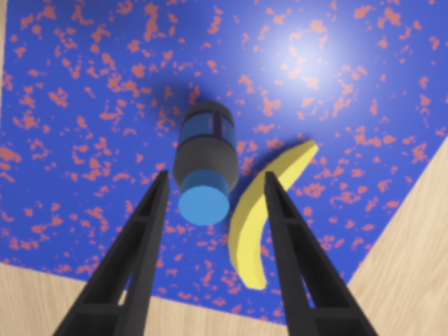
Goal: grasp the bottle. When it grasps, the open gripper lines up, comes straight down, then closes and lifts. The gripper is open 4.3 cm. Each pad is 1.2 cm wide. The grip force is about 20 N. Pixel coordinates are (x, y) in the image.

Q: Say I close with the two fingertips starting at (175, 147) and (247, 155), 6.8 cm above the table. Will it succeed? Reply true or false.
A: false
